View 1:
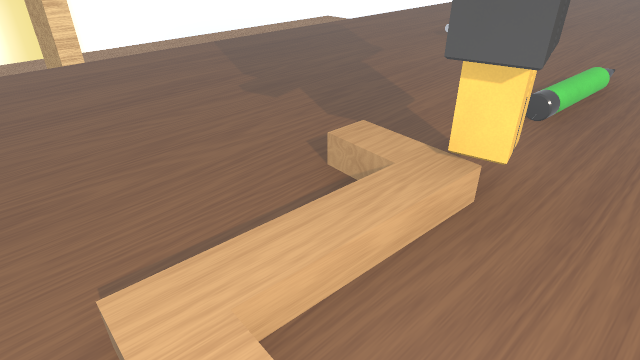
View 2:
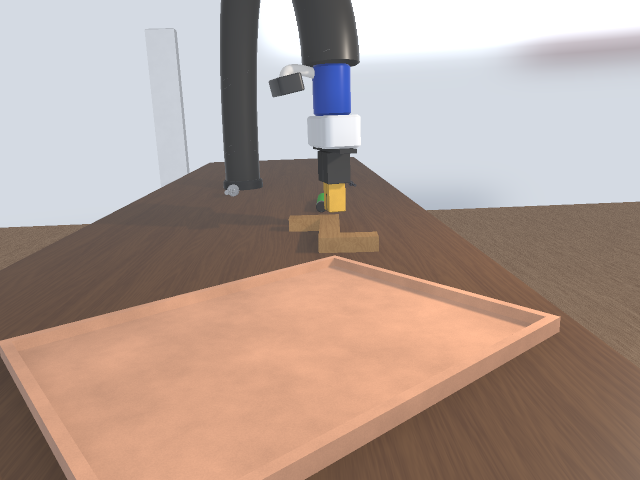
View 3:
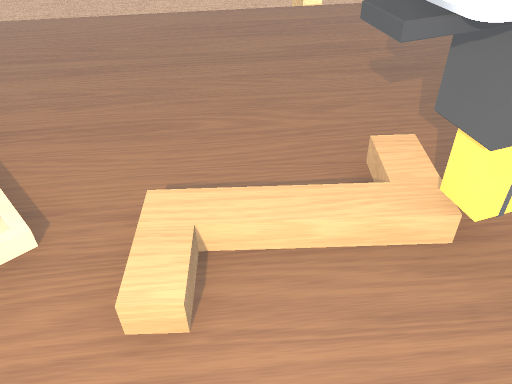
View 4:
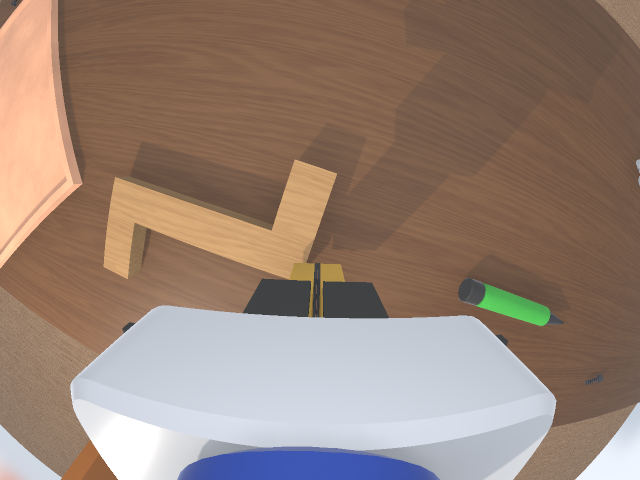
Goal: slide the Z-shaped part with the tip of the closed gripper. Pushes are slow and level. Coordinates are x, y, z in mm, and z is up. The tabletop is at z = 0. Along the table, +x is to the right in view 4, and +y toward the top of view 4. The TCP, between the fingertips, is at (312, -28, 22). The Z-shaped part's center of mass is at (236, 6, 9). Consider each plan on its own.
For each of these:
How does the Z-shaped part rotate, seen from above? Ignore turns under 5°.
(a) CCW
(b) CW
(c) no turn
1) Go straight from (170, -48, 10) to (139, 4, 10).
b
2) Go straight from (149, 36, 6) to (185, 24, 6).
c
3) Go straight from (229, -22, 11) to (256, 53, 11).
a
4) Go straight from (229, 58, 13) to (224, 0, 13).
a
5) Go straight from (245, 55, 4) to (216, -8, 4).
a
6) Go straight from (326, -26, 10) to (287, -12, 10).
c
